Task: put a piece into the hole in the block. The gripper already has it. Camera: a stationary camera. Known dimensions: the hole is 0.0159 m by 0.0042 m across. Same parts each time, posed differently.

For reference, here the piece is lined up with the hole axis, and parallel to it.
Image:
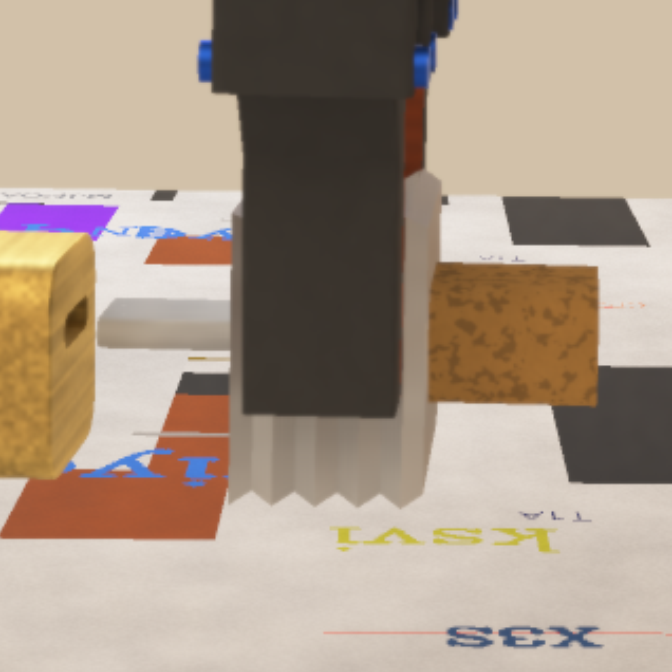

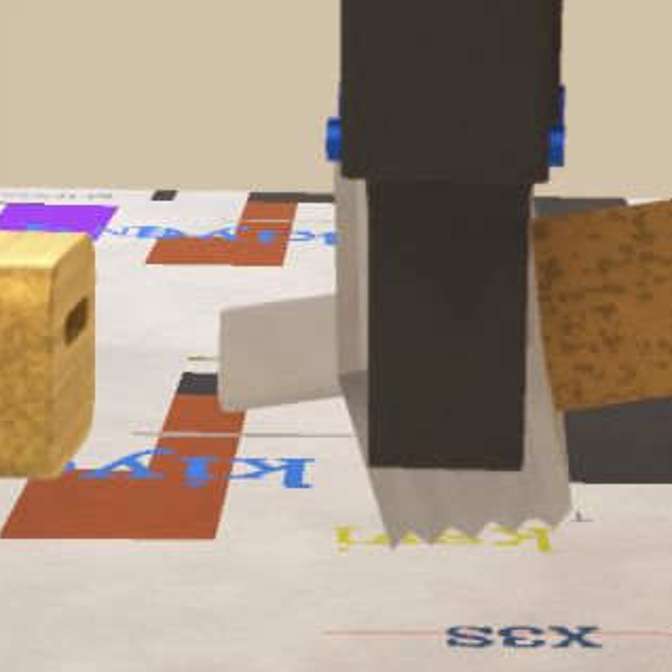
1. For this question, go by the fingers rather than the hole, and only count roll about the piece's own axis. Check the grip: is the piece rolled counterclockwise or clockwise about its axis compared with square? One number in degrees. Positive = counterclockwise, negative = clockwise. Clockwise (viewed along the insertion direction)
29
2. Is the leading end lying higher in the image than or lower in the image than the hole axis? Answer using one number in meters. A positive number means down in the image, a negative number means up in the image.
0.0044
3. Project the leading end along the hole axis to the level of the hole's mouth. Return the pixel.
(75, 356)
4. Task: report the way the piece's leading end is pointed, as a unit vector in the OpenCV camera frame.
[-0.99, 0.14, 0.04]
